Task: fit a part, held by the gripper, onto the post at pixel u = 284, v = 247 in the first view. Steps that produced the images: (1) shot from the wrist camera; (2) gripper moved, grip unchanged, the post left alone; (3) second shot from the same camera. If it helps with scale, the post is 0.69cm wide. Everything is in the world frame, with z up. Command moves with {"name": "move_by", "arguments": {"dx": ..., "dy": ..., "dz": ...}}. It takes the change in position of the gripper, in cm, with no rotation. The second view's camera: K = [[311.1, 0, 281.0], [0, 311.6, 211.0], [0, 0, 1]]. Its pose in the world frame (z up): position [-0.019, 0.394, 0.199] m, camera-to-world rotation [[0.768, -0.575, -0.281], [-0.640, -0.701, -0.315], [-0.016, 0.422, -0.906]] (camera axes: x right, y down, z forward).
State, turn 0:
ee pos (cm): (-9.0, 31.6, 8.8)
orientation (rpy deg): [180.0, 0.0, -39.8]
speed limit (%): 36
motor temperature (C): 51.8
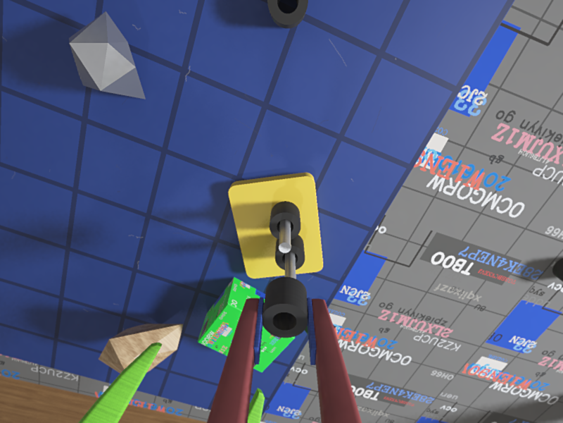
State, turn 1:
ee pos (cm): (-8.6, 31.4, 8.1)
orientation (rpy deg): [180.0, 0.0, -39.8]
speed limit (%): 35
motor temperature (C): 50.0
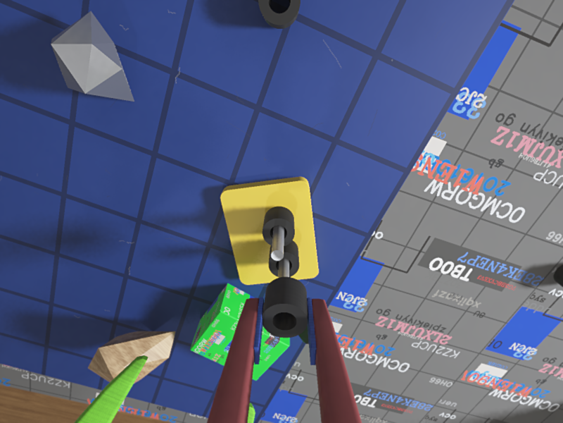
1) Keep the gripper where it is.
{"name": "move_by", "arguments": {"dx": 0.0, "dy": 0.0, "dz": 0.0}}
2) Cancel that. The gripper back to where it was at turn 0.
{"name": "move_by", "arguments": {"dx": -0.4, "dy": 0.2, "dz": 0.7}}
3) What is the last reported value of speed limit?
35%
